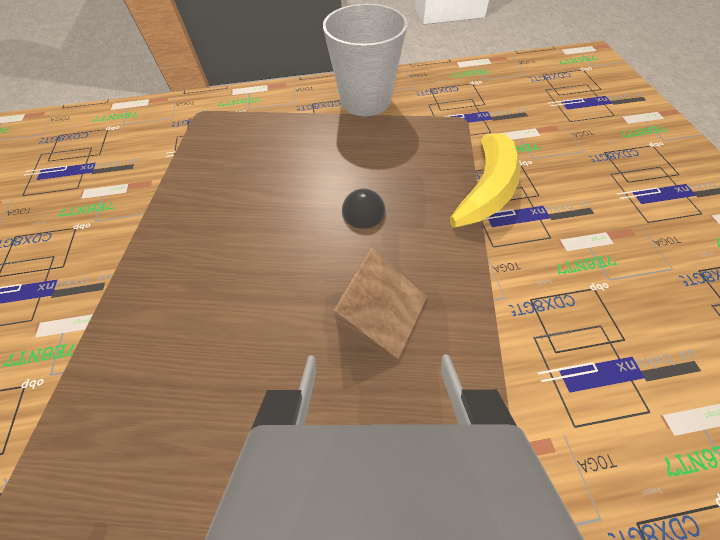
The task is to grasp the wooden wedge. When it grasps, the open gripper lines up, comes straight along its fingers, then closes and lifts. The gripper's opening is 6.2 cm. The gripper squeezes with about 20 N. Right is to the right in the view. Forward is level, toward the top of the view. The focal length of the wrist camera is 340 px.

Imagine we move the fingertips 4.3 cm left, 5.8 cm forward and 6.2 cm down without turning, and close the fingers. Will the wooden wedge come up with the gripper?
No

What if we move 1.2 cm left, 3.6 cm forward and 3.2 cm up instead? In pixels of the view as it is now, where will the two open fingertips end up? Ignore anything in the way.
(287, 269) and (418, 268)

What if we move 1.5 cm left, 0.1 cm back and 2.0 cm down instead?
(293, 375) and (407, 375)
